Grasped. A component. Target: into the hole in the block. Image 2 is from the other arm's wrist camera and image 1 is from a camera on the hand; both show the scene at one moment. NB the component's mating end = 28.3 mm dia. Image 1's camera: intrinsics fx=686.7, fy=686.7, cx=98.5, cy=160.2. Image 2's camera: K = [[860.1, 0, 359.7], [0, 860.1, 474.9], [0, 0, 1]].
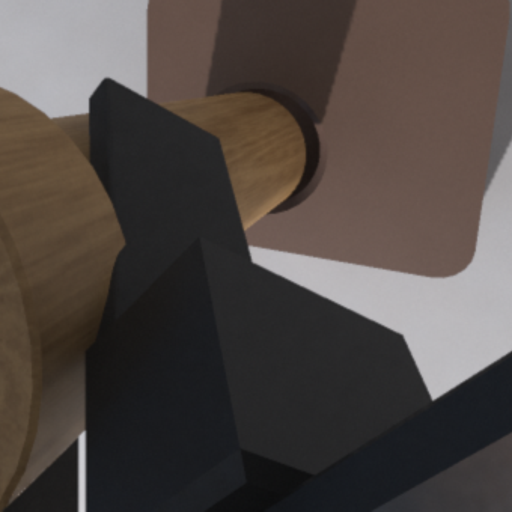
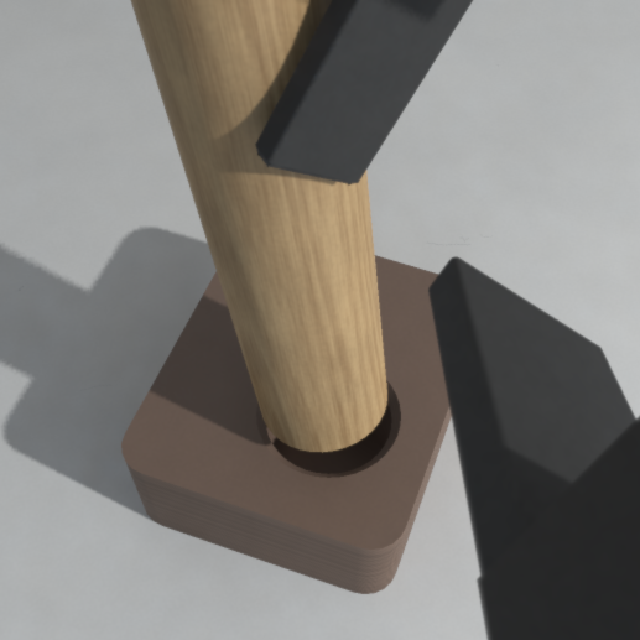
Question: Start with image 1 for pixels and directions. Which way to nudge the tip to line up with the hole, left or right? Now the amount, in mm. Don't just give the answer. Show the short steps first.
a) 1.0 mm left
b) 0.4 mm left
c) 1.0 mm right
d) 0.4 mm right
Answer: Tip at (243, 153), hole at (256, 149)
Gap along the axis ≈ 7.5 mm
Pushed straight in, it lands at (252, 145)
Its miss has a component of 4.2 px left
Scale that way ≈ 4.1 px/mm
Offset = 4.2 / 4.1 = 1.0 mm
=> c

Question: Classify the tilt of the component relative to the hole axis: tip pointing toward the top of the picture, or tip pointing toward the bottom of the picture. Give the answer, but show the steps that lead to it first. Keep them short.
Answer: Tip at (243, 153)
50 mm back along its center line: (161, 187)
If it were straight, that would be at (159, 224)
The difference has a component of 36.9 px toward the top of the picture
At about 5.49 px/mm, that's 36.9 / 5.49 = 6.7 mm
Its rear end leans asin(6.7 / 50) = 8° that way, so its tip points toward the bottom of the picture
=> down

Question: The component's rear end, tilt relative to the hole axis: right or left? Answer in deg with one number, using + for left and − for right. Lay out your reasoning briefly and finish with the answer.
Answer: Tip at (243, 153)
50 mm back along its center line: (161, 187)
If it were straight, that would be at (159, 224)
The difference has a component of 0.1 px right
At about 5.5 px/mm, that's 0.1 / 5.5 = 0.0 mm
Its rear end leans asin(0.0 / 50) = 0° that way
=> 0
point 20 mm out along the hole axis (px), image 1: (231, 171)
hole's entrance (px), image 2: (329, 413)
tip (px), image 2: (323, 398)
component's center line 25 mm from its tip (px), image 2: (308, 323)
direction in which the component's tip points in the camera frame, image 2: [0.08, 0.51, 0.86]
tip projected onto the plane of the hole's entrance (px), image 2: (323, 415)

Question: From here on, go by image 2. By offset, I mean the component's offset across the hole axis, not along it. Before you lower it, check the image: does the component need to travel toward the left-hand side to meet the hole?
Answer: No

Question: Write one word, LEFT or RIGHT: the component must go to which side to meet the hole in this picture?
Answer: RIGHT
